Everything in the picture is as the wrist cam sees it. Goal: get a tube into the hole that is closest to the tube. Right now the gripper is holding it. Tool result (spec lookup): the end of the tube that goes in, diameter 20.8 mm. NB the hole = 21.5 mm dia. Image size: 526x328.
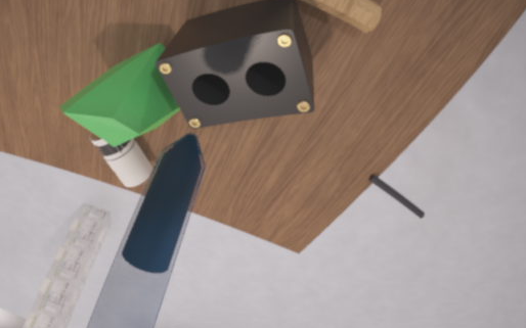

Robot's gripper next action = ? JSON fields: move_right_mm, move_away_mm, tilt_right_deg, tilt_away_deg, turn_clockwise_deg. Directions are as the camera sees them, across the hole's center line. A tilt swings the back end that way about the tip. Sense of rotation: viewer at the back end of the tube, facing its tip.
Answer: {"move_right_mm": 0.0, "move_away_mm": 0.1, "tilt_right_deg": 0, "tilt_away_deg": 0, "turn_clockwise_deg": 0}

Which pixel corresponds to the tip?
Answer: (192, 136)

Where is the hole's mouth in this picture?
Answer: (210, 89)

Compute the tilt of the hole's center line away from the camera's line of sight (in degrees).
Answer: 34°

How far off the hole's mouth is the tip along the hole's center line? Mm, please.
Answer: 43.4 mm

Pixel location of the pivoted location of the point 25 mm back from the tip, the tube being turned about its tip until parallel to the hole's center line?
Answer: (177, 173)

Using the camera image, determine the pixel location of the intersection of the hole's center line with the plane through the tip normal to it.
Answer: (192, 136)

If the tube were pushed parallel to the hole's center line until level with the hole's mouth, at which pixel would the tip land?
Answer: (210, 89)

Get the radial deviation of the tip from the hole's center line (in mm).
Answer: 0.1 mm

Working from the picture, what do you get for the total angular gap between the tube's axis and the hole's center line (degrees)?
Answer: 0°
